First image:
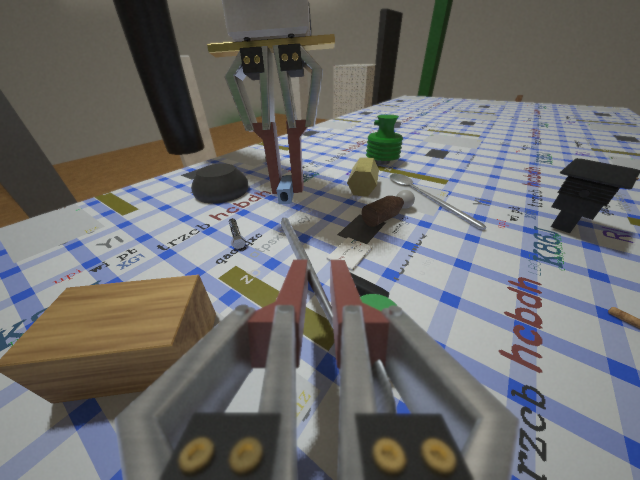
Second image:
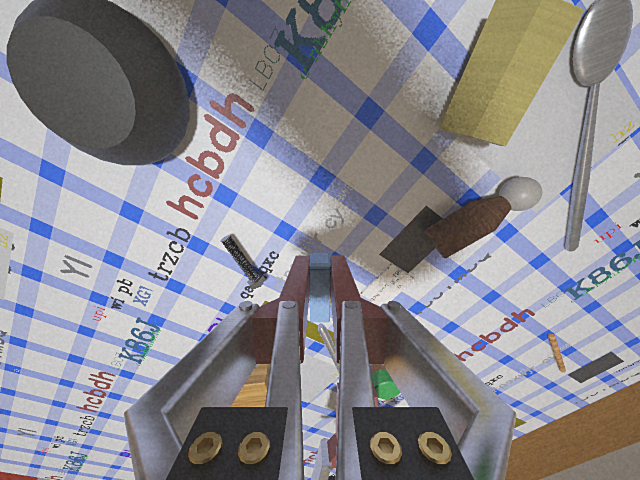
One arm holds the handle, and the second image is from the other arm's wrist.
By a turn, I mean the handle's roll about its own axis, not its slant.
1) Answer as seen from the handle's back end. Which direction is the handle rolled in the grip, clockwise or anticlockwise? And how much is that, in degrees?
18° clockwise
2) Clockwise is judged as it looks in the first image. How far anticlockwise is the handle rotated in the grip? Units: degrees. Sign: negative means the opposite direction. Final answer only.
-18
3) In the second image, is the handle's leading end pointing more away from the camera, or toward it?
Toward
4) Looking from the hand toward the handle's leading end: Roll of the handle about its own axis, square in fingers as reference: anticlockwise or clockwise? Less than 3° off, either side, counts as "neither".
Clockwise
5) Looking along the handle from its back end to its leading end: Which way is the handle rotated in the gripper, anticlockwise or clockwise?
Clockwise
